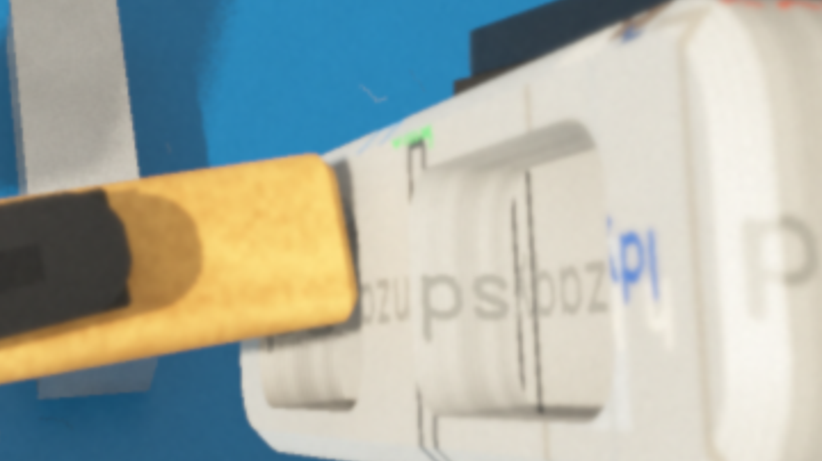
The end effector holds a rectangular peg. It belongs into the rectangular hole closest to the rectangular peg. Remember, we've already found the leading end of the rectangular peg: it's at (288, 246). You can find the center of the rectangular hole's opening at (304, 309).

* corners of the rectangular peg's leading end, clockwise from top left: (228, 197), (332, 161), (359, 305), (250, 319)
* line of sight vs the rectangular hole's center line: 73 degrees
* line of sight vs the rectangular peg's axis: 68 degrees
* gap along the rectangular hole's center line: 2.8 mm
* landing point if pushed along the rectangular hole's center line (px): (314, 247)

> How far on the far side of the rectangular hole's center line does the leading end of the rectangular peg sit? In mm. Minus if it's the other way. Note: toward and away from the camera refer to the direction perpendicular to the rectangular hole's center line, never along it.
-3.9

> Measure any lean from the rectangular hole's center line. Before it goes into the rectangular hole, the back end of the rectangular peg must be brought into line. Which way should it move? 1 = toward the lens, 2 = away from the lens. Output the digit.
2

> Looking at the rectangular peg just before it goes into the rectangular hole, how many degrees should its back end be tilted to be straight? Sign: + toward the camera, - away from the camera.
-6°

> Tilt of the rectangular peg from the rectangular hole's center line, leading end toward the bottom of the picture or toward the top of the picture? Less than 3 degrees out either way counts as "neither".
up

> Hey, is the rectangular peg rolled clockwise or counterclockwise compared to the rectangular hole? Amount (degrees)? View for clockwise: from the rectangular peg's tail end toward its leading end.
0 degrees

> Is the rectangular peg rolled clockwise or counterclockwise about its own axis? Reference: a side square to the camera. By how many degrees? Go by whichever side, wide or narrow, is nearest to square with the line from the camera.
1 degree counterclockwise

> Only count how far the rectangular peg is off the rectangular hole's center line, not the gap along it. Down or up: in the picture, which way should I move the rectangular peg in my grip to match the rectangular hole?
down

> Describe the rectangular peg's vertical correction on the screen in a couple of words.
Move it down
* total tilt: 11 degrees
